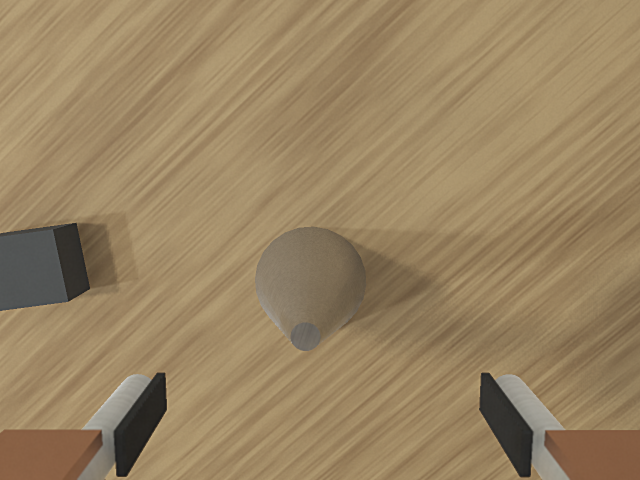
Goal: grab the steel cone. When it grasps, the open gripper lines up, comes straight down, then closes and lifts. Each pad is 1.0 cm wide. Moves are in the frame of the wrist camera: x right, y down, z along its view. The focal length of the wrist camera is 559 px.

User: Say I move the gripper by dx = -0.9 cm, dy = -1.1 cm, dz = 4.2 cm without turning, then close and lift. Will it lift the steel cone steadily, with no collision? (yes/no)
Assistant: yes

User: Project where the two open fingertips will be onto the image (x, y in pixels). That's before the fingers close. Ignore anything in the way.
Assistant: [174, 322] and [413, 322]
